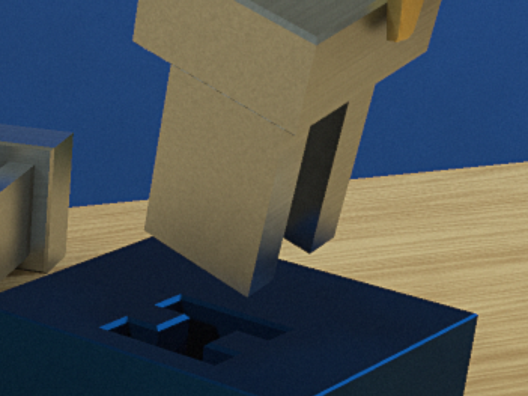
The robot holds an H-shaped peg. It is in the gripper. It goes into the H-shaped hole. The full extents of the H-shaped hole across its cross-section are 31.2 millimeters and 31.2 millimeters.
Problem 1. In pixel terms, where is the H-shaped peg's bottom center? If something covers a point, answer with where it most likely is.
(238, 237)

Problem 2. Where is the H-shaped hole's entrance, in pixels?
(196, 328)

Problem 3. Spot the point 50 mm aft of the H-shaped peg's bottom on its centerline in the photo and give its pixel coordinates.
(277, 52)

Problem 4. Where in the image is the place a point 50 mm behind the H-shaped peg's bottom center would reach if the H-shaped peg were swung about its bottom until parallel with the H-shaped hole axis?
(262, 17)

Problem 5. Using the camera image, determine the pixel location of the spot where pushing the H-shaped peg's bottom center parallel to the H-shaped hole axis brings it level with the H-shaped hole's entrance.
(227, 332)

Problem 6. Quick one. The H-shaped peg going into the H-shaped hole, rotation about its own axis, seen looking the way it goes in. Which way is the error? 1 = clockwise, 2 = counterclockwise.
1

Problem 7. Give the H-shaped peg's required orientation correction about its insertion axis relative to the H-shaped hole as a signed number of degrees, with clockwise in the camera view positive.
-3.0°

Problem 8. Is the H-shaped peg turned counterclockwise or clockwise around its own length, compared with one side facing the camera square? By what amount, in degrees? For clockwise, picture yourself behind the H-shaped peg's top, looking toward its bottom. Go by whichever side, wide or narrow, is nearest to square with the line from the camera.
Clockwise, 32.3°

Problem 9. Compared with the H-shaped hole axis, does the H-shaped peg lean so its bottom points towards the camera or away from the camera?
Away

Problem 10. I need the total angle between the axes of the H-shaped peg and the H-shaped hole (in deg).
21.5°
